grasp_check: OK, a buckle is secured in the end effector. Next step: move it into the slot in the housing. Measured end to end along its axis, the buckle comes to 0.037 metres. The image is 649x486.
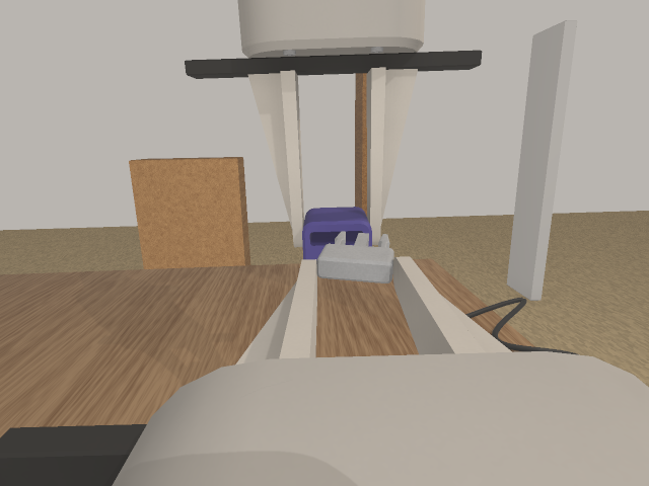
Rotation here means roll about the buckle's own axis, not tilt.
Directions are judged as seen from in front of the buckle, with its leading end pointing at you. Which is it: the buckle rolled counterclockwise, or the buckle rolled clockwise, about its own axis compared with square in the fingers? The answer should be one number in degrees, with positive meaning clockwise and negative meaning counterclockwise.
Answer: -2
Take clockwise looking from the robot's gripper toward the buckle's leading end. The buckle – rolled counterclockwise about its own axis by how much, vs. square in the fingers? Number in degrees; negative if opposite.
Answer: -2
